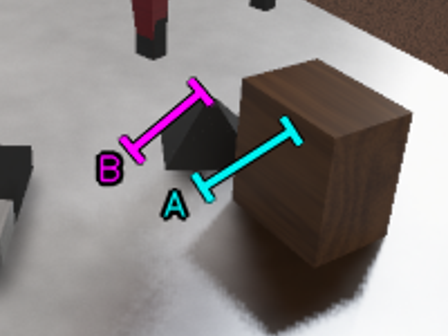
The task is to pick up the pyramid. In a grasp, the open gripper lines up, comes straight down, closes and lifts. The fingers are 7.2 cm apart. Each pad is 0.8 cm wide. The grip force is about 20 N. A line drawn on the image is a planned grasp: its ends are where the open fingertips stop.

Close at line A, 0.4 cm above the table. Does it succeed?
No.
